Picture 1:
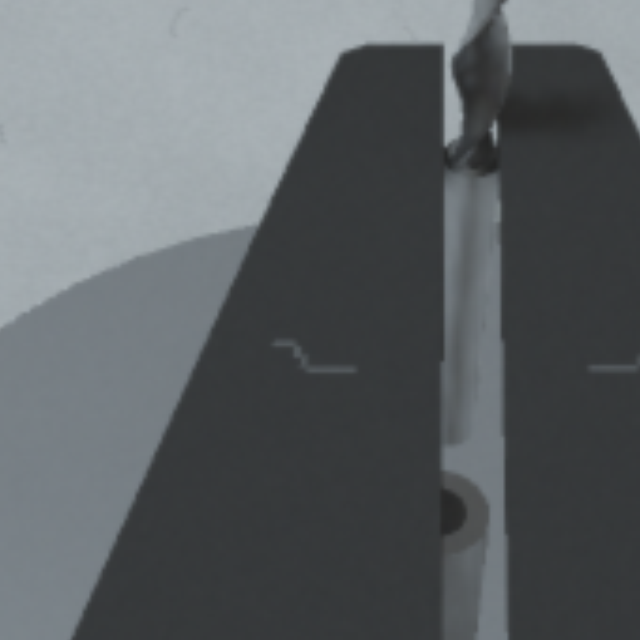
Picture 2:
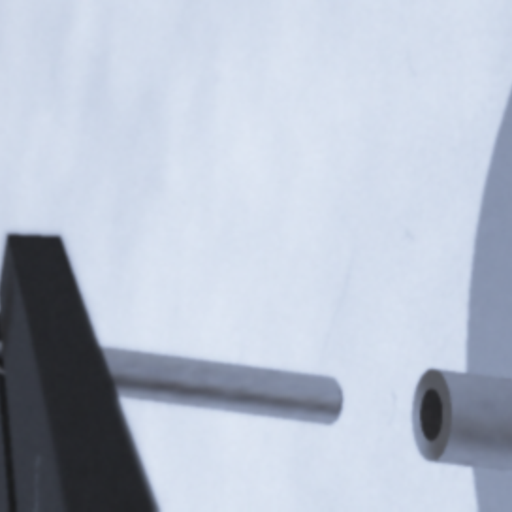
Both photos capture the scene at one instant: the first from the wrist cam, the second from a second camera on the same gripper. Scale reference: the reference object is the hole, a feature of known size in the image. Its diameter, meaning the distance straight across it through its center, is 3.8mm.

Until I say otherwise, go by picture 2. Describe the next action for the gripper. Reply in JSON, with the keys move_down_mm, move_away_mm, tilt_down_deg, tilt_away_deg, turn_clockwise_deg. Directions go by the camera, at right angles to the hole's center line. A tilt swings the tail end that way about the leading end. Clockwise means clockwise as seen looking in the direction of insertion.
{"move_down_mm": 0.1, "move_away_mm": 0.0, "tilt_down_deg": 0, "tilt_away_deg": 0, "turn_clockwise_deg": 0}
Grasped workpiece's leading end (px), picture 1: (446,428)
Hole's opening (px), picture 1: (437,511)
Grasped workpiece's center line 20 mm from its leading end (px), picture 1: (469,183)
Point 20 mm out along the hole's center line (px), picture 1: (460,277)
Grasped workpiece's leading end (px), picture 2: (335,401)
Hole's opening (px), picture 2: (431,414)
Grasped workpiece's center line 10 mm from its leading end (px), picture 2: (204,384)
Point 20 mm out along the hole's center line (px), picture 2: (169,380)
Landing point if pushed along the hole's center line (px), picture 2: (431,413)
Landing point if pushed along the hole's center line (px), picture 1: (437,511)
